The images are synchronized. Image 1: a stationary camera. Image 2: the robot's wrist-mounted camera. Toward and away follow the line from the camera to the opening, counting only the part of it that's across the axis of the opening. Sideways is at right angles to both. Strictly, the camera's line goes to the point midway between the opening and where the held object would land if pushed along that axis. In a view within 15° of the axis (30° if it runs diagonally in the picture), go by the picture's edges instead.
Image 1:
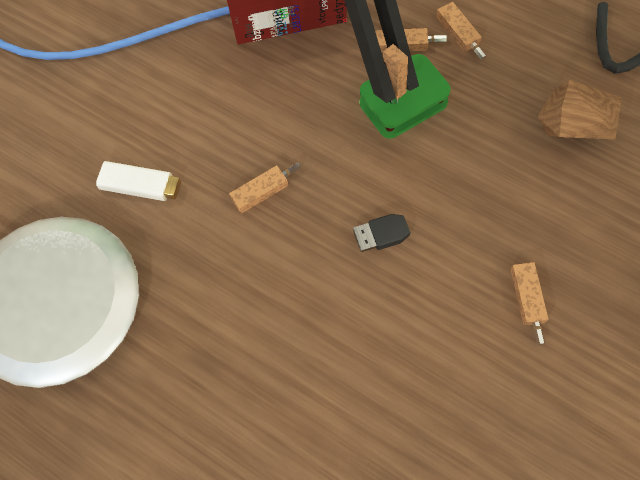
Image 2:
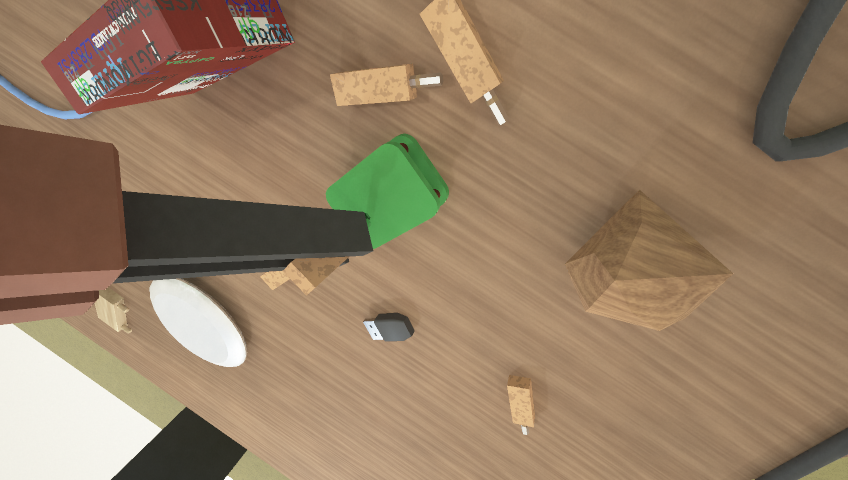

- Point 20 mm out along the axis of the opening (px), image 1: (394, 79)
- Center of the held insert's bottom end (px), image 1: (394, 101)
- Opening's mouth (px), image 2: (365, 217)
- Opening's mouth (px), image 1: (392, 100)
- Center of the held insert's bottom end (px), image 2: (367, 222)

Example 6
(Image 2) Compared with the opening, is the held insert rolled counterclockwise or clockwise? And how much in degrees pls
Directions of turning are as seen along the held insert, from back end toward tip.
Unclear from this view: probably between 13.0° clockwise and 19.0° counterclockwise. A closer look or another angle would help.
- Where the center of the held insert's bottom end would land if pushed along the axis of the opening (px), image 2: (368, 220)
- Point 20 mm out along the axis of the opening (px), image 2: (340, 240)
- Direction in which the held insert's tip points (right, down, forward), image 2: [0.40, -0.48, 0.78]

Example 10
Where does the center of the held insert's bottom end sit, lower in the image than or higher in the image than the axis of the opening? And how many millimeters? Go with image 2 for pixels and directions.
1.9 mm lower

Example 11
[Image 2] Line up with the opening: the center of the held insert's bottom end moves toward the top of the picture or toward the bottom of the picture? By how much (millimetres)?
1.9 mm up
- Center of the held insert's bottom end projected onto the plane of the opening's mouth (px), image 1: (394, 102)
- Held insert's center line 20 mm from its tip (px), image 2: (339, 245)
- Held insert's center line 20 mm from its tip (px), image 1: (395, 80)

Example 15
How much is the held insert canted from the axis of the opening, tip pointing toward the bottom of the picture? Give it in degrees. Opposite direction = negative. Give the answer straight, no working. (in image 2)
+2.1
